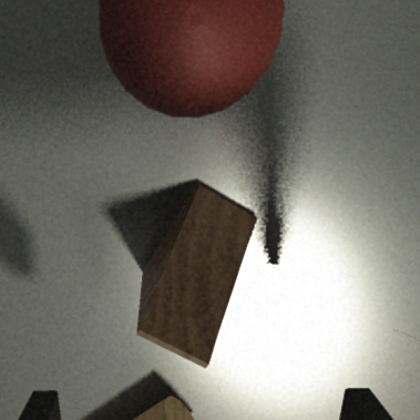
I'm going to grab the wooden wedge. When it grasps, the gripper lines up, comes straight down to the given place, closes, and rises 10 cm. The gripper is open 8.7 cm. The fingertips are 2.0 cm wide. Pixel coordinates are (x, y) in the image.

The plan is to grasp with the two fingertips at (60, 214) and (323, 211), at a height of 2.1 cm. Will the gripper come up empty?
Yes.
